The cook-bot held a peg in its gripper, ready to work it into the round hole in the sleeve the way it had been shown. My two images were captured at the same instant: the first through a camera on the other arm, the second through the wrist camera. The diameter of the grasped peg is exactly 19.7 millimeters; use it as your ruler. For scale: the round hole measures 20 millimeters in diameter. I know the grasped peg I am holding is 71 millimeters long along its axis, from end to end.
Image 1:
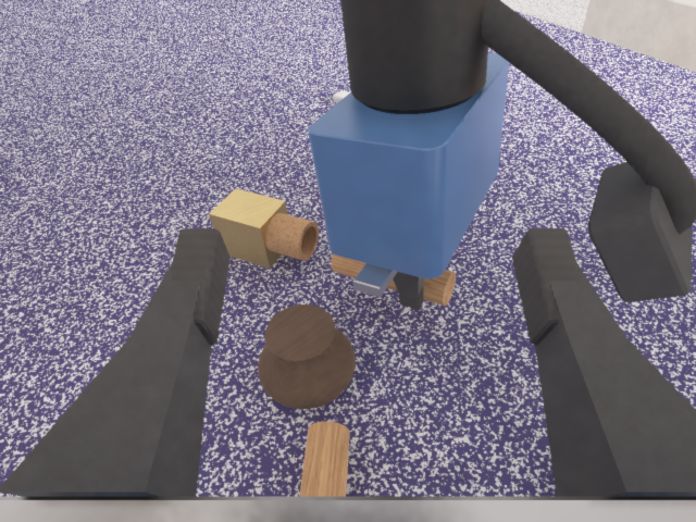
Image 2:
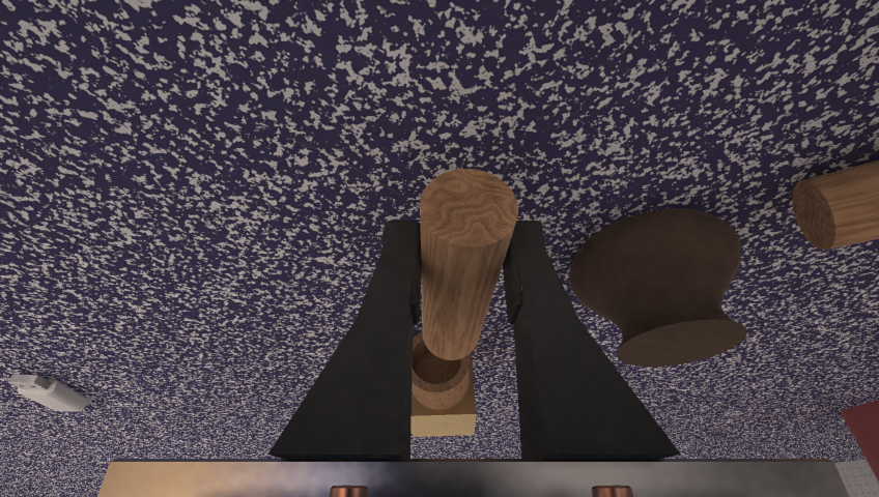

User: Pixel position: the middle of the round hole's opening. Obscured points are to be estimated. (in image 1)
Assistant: (309, 241)

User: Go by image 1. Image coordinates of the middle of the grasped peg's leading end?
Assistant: (339, 257)

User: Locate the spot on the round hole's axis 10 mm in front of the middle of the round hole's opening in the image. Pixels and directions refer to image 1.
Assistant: (322, 245)

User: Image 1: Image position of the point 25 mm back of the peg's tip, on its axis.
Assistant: (375, 267)

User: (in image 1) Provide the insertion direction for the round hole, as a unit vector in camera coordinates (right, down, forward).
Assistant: [-0.90, -0.26, 0.35]

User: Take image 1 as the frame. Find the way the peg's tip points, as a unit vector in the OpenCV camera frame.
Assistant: [-0.86, -0.25, 0.45]

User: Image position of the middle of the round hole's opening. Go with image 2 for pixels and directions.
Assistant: (436, 358)

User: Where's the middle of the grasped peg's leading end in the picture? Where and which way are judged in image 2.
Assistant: (450, 332)

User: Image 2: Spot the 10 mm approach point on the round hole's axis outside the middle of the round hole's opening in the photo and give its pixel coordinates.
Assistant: (435, 349)

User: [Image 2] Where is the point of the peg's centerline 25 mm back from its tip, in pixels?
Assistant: (455, 302)

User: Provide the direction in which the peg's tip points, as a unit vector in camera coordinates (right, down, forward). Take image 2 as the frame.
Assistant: [-0.03, 0.52, 0.85]

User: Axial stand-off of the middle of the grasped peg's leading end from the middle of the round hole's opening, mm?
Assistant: 25.3 mm

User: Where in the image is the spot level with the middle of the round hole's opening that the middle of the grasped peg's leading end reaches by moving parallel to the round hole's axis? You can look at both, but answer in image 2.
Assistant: (452, 359)

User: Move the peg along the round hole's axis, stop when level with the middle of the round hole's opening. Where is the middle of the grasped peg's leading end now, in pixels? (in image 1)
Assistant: (304, 246)

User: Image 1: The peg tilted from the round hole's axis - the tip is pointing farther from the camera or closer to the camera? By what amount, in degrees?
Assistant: 6° farther

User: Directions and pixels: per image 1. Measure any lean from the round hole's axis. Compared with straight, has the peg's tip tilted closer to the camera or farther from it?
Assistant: Farther from the camera.

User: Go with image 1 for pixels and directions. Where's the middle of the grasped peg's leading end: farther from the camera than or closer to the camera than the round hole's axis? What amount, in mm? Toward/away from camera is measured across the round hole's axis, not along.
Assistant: 4.5 mm closer
